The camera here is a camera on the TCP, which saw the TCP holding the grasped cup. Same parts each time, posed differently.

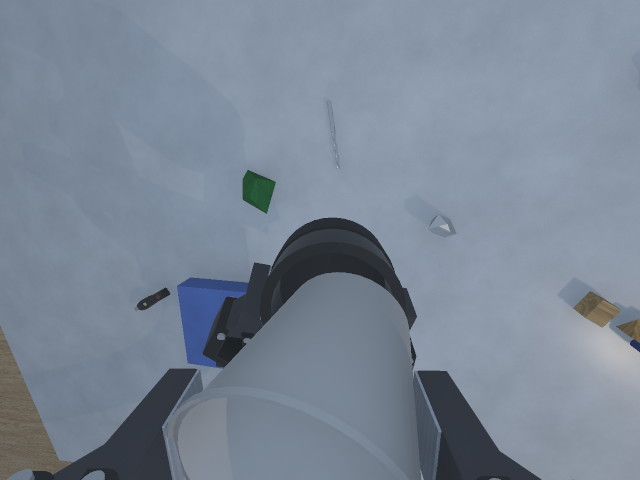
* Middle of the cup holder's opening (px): (332, 312)
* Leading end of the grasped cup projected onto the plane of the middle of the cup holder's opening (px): (344, 312)

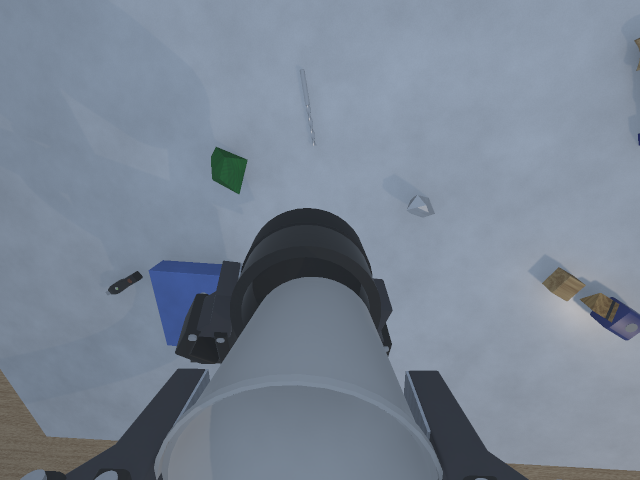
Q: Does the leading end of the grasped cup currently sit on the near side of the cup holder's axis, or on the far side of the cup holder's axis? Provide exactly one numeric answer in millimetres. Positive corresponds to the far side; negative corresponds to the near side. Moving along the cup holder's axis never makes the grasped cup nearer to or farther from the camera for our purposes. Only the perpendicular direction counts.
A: 3
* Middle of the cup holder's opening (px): (306, 315)
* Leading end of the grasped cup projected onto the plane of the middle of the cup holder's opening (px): (313, 321)

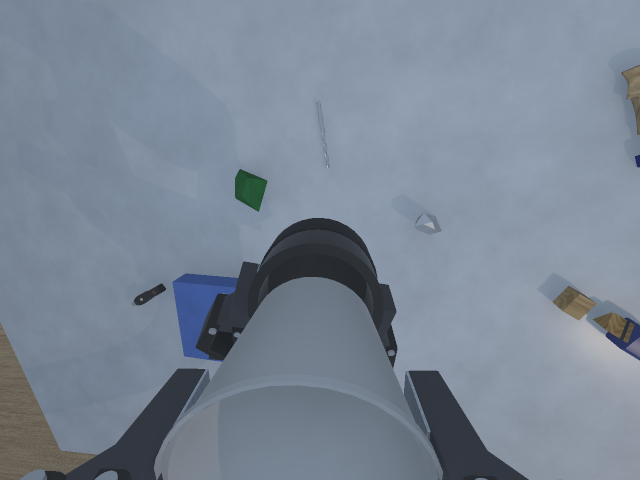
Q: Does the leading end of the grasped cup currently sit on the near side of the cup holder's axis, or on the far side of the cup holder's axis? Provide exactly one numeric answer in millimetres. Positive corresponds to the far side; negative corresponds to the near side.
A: 0
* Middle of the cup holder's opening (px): (315, 308)
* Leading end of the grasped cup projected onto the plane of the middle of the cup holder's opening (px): (315, 308)

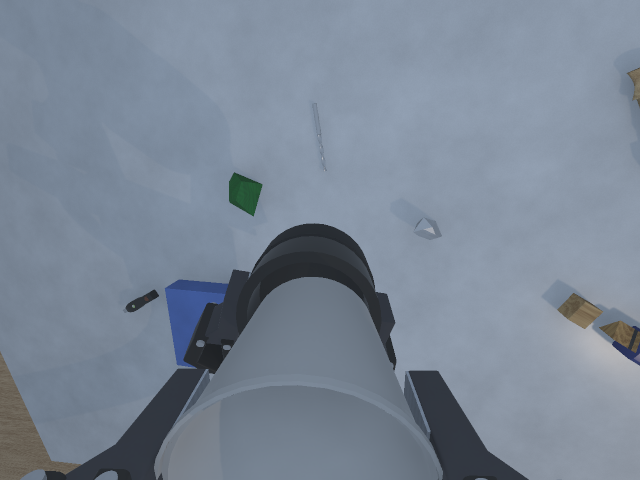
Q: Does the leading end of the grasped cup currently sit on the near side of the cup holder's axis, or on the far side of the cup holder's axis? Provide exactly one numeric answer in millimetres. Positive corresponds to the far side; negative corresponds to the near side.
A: -1
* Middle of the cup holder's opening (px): (308, 320)
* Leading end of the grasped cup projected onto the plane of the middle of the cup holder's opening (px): (314, 319)

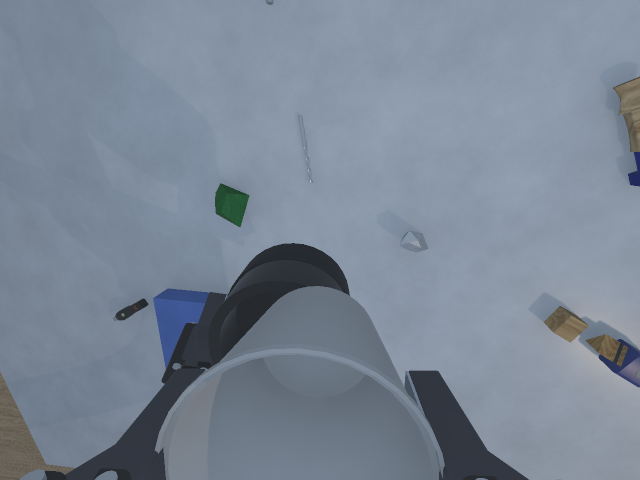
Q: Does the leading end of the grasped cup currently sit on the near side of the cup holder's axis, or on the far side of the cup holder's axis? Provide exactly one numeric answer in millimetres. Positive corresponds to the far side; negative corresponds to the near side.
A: -11
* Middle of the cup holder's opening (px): (280, 348)
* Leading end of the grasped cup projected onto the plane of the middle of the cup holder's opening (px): (317, 334)

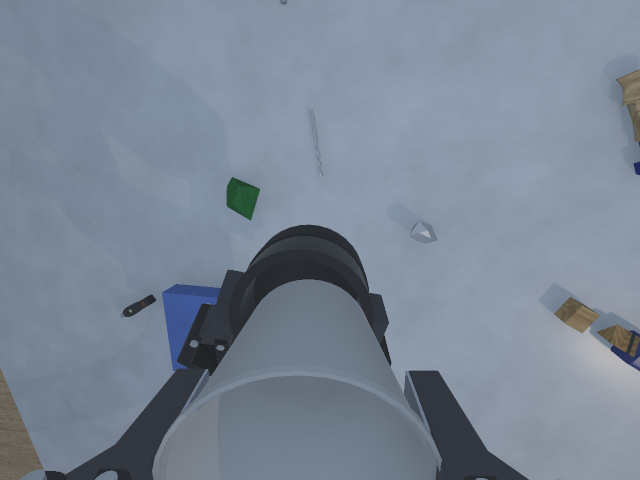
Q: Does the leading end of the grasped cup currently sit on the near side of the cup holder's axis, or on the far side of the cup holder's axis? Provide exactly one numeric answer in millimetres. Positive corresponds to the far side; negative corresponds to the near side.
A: 1
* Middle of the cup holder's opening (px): (300, 319)
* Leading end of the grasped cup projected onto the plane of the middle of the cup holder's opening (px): (310, 322)

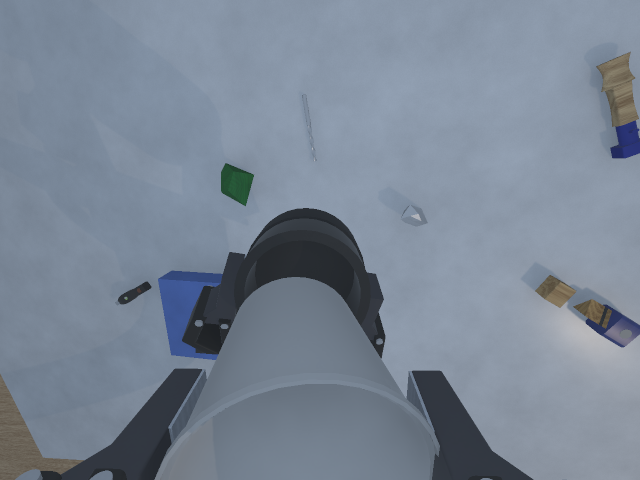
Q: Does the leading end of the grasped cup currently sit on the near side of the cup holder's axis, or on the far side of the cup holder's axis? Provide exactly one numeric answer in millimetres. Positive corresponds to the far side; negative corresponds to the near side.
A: 7
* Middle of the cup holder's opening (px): (302, 296)
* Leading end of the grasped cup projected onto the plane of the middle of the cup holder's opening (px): (297, 307)

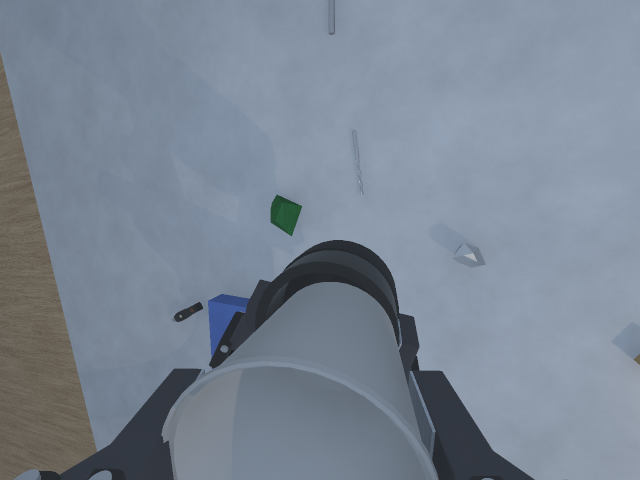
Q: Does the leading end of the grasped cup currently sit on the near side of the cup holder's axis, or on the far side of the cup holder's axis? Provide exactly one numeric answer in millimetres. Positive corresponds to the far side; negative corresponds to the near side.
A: -4
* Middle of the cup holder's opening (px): (323, 333)
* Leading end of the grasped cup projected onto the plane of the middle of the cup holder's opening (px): (336, 329)
